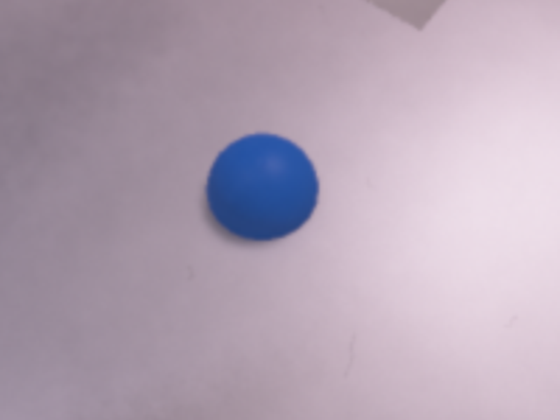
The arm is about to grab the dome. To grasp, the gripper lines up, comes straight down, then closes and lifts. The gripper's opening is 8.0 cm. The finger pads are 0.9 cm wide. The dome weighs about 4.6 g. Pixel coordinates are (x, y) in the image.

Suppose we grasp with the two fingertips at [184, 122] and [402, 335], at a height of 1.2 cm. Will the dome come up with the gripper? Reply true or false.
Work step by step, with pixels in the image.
Way in: clear.
The fingers overlap it by 0.3 cm from their tips.
They meet a corner or a slope.
That's too steep for friction to hold.
Answer: false
